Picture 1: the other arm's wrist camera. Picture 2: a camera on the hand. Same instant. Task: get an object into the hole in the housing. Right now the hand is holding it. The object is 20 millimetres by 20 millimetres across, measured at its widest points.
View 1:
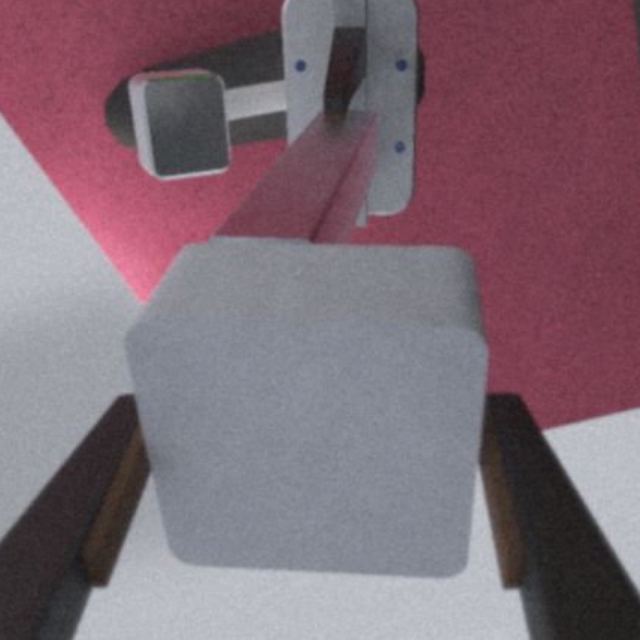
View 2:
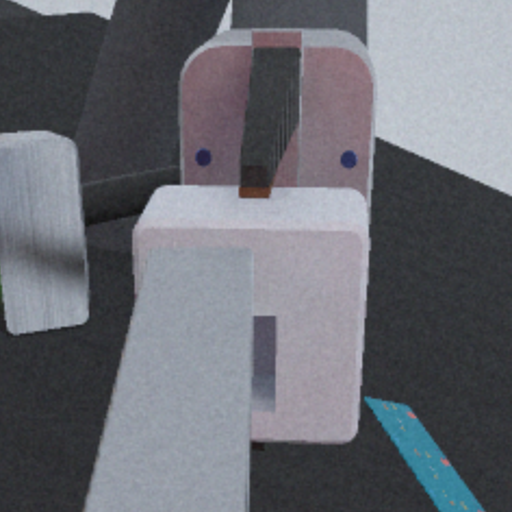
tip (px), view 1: [262, 287]
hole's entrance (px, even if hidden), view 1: [359, 340]
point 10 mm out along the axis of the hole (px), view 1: [363, 312]
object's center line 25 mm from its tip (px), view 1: [289, 241]
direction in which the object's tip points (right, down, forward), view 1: [-0.13, 0.48, -0.87]
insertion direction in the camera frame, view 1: [-0.08, 0.53, -0.84]
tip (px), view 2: [201, 297]
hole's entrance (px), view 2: [224, 364]
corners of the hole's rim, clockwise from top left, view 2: [171, 313], [276, 316], [275, 412], [175, 409]
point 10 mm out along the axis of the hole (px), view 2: [220, 383]
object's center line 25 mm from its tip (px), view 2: [194, 354]
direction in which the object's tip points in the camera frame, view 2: [0.02, -0.58, 0.82]
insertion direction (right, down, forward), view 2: [0.08, -0.53, 0.84]
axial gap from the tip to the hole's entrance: 14 mm
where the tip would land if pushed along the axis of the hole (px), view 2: [208, 274]
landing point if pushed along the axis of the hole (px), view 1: [248, 322]
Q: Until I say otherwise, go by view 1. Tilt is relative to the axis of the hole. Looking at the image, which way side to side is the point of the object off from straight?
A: Left
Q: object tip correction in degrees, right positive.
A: 4
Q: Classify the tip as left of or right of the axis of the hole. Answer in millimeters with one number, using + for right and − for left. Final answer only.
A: -20
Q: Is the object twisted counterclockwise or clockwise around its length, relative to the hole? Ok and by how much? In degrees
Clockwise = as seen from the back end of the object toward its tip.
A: 0°
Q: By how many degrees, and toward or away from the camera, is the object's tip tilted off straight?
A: 2 degrees, toward the camera.
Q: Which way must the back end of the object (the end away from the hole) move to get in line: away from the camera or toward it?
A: Toward it
